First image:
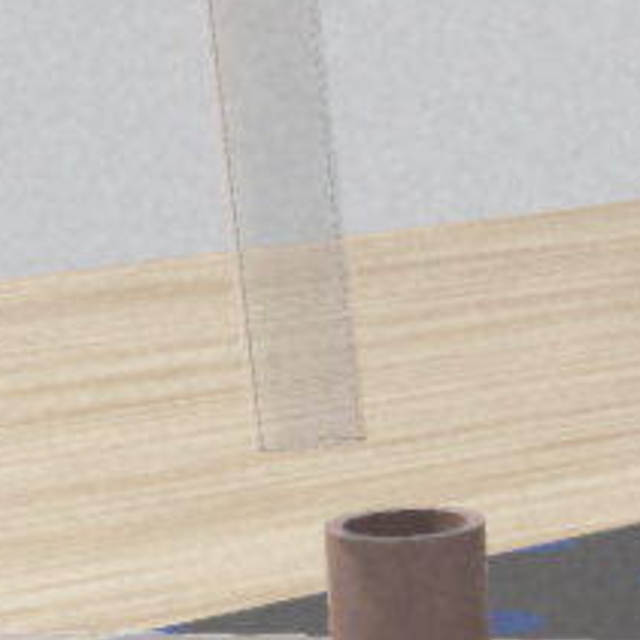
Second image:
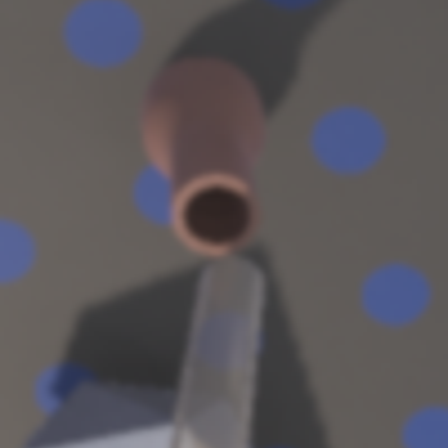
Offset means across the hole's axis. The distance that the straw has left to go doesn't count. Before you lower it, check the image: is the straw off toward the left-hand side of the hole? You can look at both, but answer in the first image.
Yes

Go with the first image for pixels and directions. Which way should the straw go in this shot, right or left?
It should go right.

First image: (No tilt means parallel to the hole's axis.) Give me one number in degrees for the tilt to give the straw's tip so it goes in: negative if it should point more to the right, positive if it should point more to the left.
+3°

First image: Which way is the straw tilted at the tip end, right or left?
Right

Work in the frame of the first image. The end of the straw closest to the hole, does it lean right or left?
It leans right.

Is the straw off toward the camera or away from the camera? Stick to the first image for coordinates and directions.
toward the camera

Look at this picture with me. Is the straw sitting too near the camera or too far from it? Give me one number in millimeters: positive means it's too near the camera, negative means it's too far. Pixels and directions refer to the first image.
+5 mm

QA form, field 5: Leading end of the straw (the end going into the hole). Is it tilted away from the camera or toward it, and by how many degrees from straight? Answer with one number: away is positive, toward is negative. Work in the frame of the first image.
-6°

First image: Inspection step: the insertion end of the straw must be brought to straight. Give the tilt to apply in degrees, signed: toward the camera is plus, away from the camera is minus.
-6°

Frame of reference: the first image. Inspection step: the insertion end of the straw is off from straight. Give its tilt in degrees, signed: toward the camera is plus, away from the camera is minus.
6°
